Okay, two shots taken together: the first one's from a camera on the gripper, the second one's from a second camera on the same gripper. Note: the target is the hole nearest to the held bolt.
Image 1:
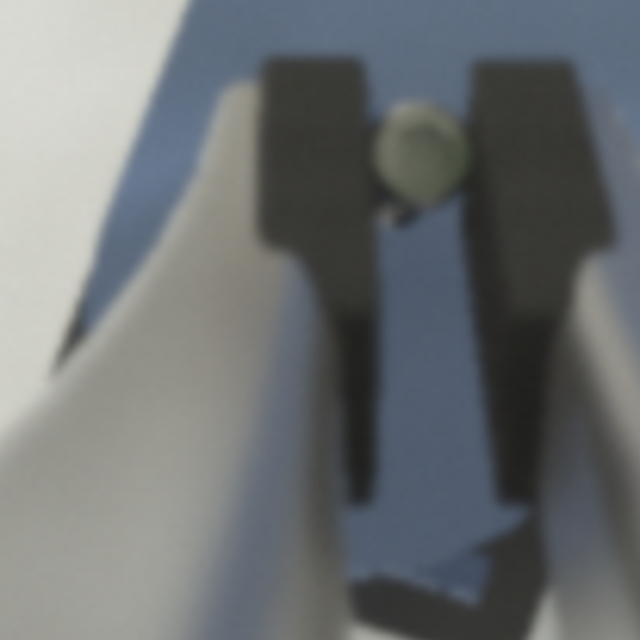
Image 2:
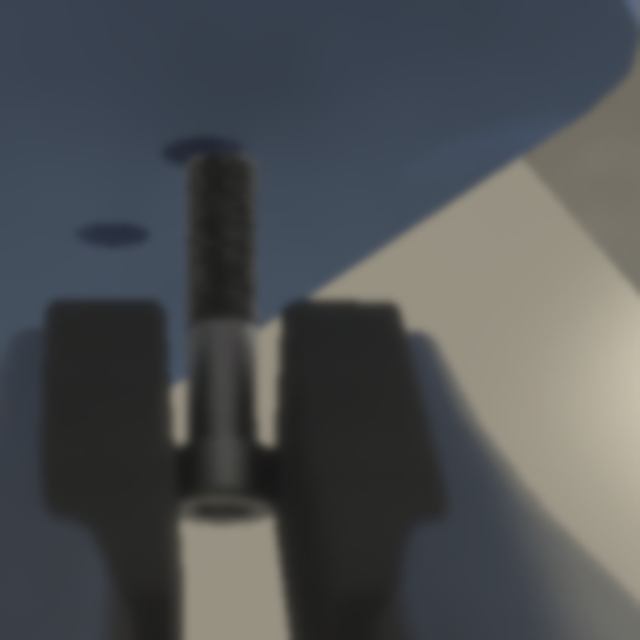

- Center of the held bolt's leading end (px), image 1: (397, 199)
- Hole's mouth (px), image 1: (405, 137)
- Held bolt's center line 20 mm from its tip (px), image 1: (422, 153)
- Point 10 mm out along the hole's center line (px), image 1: (414, 99)
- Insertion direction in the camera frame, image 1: [-0.02, 0.24, 0.97]
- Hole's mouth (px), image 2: (203, 153)
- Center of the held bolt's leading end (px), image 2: (221, 164)
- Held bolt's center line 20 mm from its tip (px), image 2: (222, 511)
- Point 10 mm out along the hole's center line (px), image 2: (204, 318)
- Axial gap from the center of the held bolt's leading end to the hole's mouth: 3 mm
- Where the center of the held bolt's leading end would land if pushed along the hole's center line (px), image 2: (221, 120)
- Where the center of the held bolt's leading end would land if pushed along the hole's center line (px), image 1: (395, 207)

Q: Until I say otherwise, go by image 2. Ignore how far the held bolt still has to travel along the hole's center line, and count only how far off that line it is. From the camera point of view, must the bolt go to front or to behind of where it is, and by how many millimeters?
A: To behind, 5 mm

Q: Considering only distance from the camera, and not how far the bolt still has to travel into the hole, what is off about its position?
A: It is too close to the camera

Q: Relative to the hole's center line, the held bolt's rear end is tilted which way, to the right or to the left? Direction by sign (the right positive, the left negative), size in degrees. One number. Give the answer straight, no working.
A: -1

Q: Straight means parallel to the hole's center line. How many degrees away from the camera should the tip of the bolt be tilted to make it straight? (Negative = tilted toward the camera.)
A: -5°

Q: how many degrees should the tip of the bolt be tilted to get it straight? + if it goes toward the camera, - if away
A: +5°
